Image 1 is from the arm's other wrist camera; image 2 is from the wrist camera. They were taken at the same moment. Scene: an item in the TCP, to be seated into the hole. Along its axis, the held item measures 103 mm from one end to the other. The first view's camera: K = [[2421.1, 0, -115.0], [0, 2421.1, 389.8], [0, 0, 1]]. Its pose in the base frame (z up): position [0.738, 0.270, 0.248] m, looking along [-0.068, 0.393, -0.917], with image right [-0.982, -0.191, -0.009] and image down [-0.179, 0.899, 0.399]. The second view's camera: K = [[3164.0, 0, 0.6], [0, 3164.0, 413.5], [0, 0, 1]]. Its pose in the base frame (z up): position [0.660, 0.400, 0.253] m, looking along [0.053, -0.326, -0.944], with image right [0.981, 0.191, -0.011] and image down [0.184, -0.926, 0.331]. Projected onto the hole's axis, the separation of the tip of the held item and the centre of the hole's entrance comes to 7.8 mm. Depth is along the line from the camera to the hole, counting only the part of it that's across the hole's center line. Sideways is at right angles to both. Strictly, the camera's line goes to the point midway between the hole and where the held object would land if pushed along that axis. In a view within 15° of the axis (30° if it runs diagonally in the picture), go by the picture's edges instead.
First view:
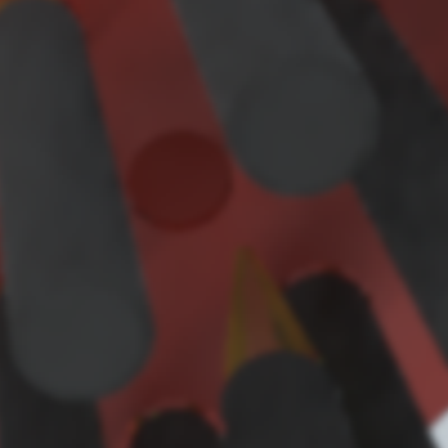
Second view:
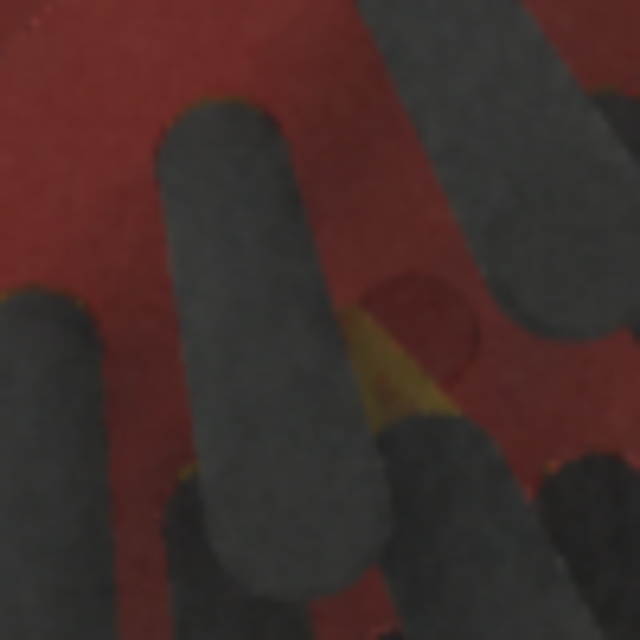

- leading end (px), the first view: (244, 254)
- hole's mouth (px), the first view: (179, 181)
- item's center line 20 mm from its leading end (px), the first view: (263, 339)
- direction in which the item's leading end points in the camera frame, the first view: [0.06, -0.40, 0.92]
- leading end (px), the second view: (350, 315)
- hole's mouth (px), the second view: (410, 338)
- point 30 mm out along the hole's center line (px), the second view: (463, 485)
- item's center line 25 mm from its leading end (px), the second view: (407, 436)
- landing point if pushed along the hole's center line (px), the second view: (340, 282)
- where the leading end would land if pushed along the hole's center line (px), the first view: (234, 225)

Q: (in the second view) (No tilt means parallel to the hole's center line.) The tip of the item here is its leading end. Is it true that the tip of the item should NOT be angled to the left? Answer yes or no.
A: yes

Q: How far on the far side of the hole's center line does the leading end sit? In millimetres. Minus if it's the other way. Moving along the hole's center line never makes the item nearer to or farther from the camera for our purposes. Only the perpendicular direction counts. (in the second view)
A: -5.8

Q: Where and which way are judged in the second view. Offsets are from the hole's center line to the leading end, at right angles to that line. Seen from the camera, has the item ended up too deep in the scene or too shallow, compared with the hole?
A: Too shallow
